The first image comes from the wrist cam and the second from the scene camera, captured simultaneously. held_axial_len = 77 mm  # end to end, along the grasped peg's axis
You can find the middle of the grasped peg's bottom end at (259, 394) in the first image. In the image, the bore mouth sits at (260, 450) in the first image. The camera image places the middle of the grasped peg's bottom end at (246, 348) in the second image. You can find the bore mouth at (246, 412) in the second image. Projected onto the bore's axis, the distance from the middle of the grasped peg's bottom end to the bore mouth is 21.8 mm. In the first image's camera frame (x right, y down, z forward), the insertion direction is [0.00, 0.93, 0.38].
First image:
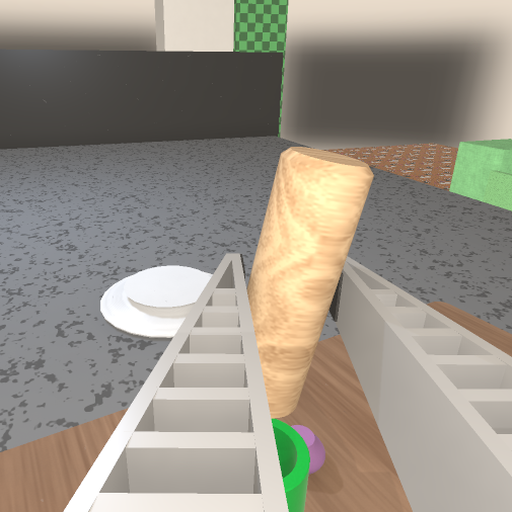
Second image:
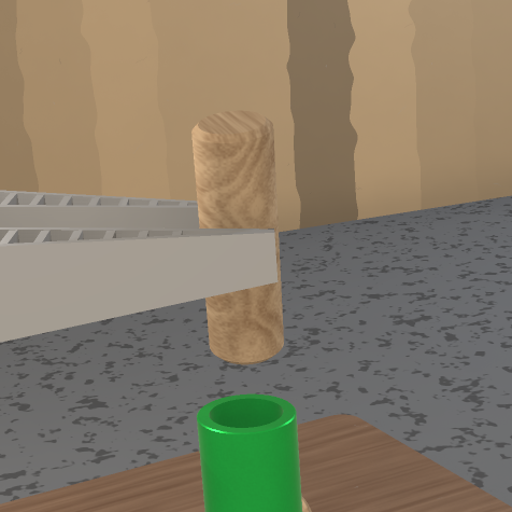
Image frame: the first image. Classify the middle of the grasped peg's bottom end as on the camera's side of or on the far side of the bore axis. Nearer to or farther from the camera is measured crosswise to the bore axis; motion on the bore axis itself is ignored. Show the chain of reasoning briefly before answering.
The first image: lower end at (259, 394), bore at (260, 450)
The second image: lower end at (246, 348), bore at (246, 412)
Let g be the gap along the axis, d the offset away from the first image's camera, and s the offset to the right in the first image
s ≈ -1.5 mm
In the first image it looks 16.0 mm out along the axis: 0.68 g + 0.73 d = 16.0
In the second image it looks 20.5 mm out along the axis: 0.92 g - 0.07 d - 0.39 s = 20.5
Solving: g = 21.8 mm, d = 1.6 mm
Answer: far side
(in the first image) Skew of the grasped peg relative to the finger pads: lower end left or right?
left
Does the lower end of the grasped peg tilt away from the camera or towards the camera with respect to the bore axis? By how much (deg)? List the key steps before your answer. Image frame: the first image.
If it were straight, the grasped peg would be seen about 49° from end-on
It's seen about 52° from end-on
Its tail end leans 52 - 49 = 3° away from the camera, so its lower end points towards the camera
Answer: towards, 3°
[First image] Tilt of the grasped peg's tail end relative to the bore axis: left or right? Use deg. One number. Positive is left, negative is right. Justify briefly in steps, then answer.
Lower end at (259, 394)
50 mm back along its center line: (300, 252)
If it were straight, that would be at (267, 250)
The difference has a component of 33.8 px right
At about 3.69 px/mm, that's 33.8 / 3.69 = 9.2 mm
Its tail end leans asin(9.2 / 50) = 11° that way, so its lower end points left
Answer: -11
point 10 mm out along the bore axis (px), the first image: (261, 427)
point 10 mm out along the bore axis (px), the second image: (243, 384)
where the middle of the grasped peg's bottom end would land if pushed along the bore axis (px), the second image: (251, 410)
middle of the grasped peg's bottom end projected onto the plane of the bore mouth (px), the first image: (256, 446)
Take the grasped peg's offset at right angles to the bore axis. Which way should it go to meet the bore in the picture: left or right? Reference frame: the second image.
Left
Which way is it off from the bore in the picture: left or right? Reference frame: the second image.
Right
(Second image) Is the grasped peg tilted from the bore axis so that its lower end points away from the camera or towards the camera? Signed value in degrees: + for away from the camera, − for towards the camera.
11
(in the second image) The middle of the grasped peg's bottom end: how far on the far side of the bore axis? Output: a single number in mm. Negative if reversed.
1.2
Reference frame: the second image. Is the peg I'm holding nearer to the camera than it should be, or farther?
It's farther than it should be.
